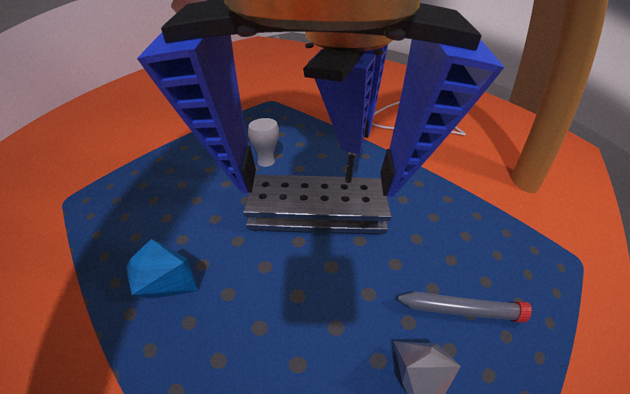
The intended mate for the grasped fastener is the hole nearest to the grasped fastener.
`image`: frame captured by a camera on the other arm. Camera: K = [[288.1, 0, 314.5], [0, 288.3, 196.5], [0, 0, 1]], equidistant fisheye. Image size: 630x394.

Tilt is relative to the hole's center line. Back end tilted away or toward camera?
away
